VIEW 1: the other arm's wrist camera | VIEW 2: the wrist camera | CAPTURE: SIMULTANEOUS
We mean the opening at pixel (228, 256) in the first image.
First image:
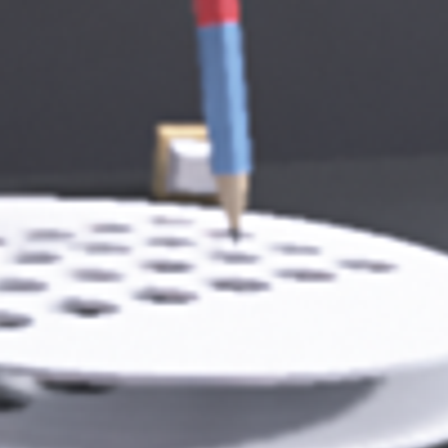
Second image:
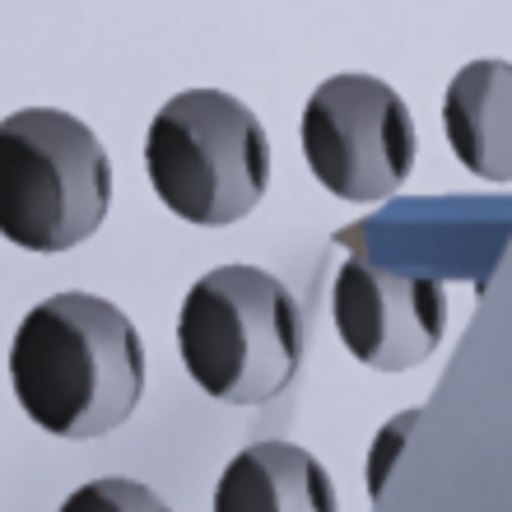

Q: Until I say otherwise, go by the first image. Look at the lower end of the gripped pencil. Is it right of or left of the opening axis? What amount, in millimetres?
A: right, 1.4 mm
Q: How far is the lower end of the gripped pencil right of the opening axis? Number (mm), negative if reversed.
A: 1.4
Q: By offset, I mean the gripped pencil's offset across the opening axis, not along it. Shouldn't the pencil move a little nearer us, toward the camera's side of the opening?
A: Yes
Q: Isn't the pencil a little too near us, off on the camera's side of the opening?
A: No
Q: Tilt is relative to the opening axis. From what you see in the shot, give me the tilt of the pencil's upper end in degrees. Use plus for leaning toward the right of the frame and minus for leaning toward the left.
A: -9.7°
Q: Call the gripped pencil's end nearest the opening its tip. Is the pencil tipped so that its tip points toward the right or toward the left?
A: Its tip points toward the right.
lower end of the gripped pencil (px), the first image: (236, 246)
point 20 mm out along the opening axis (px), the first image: (237, 163)
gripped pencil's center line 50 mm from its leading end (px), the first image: (216, 16)
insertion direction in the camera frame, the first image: [-0.02, 0.96, 0.26]
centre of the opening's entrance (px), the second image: (390, 305)
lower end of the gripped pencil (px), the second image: (334, 236)
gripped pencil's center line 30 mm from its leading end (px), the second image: (459, 238)
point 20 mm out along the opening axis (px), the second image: (489, 286)
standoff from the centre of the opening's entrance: 0.5 mm
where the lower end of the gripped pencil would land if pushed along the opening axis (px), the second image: (331, 237)
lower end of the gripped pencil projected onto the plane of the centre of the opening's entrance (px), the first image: (236, 248)
